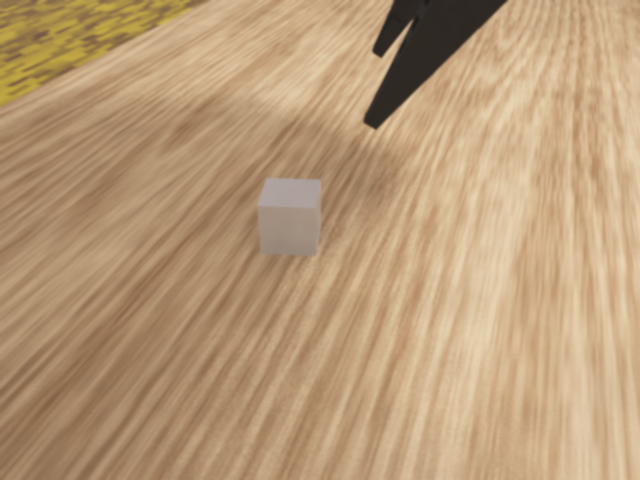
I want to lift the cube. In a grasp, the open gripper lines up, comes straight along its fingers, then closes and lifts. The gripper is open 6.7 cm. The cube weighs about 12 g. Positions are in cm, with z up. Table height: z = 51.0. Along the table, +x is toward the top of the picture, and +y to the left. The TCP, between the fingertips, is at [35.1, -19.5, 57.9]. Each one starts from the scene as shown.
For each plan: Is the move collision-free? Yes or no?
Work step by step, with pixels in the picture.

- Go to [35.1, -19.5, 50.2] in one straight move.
Path of the gripper's tip: [373, 83] to [367, 247]
Height above the table: 6.9 cm to -0.8 cm
After 6.8 cm, a finger hits the table at [369, 287].
Answer: No

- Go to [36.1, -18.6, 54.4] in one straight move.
Path of the gripper's tip: [373, 83] to [346, 153]
Height above the table: 6.9 cm to 3.4 cm
Nothing is in the way.
Answer: Yes

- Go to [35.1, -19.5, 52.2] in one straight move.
Path of the gripper's tip: [373, 83] to [368, 209]
Height above the table: 6.9 cm to 1.2 cm
Nothing is in the way.
Answer: Yes

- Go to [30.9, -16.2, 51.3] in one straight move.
Path of the gripper's tip: [373, 83] to [288, 284]
Height above the table: 6.9 cm to 0.3 cm
After 5.9 cm, a finger hits the cube at [320, 181].
Answer: No

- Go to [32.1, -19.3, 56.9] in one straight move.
Path of the gripper's tip: [373, 83] to [372, 140]
Height above the table: 6.9 cm to 5.9 cm
Nothing is in the way.
Answer: Yes
